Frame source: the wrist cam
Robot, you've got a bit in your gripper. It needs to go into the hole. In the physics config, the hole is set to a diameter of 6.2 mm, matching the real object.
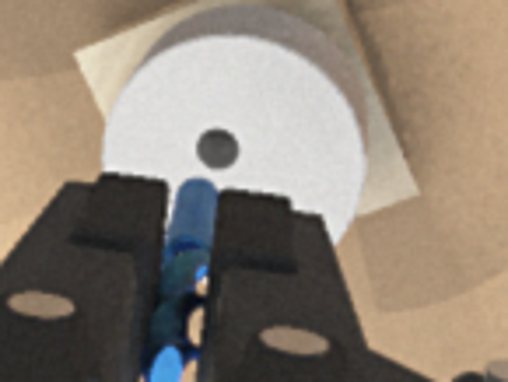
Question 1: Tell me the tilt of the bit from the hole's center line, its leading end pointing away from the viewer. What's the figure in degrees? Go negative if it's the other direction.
6.9
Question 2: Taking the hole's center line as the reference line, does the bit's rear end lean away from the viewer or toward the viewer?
toward
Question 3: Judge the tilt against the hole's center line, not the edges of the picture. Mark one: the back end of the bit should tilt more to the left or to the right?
left
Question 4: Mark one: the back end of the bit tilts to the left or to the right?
right
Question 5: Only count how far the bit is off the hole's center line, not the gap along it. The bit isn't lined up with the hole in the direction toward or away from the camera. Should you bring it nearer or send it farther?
Farther
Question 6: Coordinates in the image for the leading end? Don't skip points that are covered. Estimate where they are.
(197, 197)
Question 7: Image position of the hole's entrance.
(217, 149)
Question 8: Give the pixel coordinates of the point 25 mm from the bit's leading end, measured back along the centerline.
(187, 257)
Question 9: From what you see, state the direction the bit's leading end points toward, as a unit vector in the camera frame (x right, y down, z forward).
[0.08, -0.13, 0.99]
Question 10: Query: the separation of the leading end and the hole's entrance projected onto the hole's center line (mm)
26.1
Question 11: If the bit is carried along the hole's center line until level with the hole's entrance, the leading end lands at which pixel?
(222, 132)
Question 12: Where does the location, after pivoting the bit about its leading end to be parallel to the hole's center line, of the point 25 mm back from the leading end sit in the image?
(167, 279)
